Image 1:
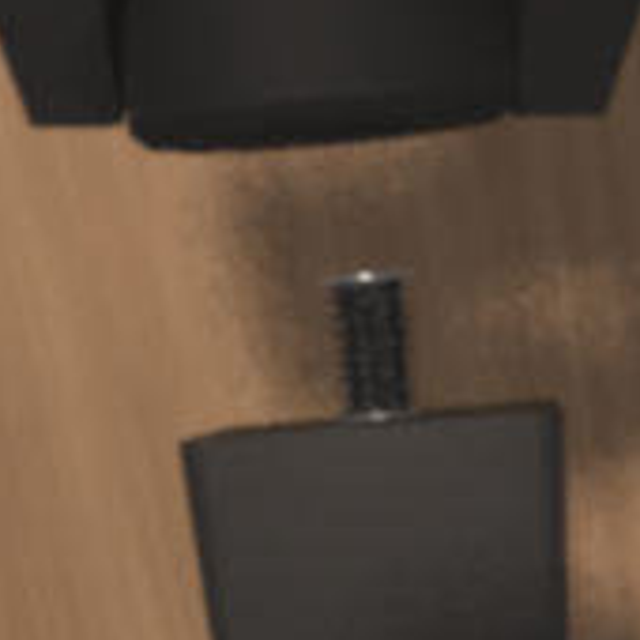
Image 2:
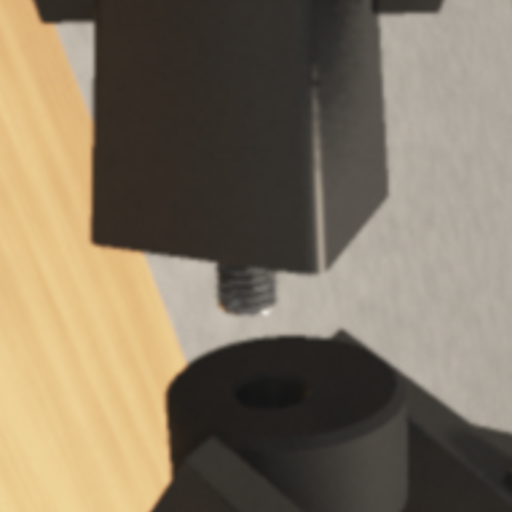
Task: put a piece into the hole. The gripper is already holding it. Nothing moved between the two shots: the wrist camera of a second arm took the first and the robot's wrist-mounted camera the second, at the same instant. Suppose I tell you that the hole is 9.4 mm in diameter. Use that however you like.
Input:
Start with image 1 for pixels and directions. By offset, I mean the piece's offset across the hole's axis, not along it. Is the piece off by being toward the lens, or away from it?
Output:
Away from the lens, 3 mm.
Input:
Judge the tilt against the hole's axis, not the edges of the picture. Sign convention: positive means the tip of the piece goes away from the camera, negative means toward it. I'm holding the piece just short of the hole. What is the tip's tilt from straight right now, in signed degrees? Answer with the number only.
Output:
2
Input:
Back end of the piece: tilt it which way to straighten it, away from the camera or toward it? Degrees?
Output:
Away from the camera, 2°
